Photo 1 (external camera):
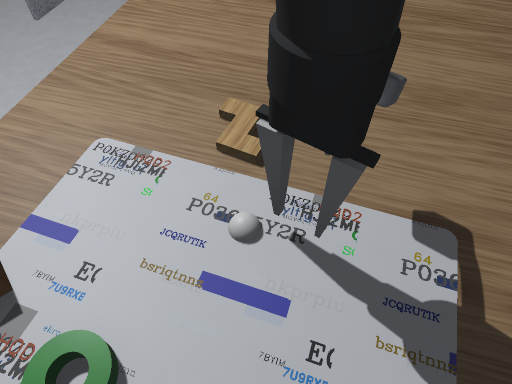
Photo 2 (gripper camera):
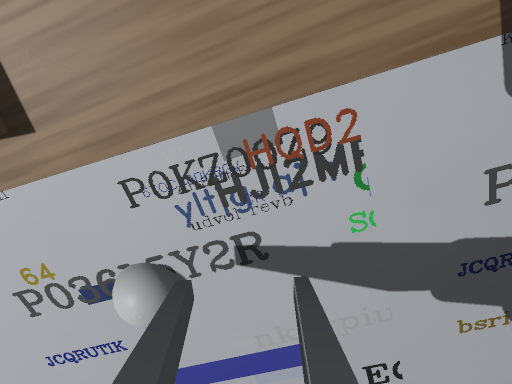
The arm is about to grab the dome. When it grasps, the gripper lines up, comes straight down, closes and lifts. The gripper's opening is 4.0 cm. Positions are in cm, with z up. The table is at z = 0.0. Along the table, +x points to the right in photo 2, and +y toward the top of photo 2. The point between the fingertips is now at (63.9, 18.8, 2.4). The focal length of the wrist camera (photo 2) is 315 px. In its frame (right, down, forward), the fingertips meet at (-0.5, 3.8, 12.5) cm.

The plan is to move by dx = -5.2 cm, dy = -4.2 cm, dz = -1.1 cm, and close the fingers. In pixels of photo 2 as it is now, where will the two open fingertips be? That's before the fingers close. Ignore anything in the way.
(97, 339) and (178, 337)

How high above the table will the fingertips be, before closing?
1.4 cm

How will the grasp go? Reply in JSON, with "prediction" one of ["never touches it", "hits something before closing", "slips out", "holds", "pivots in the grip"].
{"prediction": "never touches it"}

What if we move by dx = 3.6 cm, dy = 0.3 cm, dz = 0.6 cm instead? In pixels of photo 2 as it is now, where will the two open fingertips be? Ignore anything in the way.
(285, 294) and (392, 291)

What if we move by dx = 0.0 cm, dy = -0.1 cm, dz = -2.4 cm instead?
(202, 253) and (288, 250)

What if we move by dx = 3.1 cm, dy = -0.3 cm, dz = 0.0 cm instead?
(271, 294) and (372, 291)

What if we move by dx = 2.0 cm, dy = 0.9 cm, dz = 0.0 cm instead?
(242, 271) and (347, 268)

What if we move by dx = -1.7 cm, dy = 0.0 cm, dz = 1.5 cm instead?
(135, 318) and (248, 315)

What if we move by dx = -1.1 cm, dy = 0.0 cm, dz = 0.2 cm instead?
(163, 291) and (264, 288)
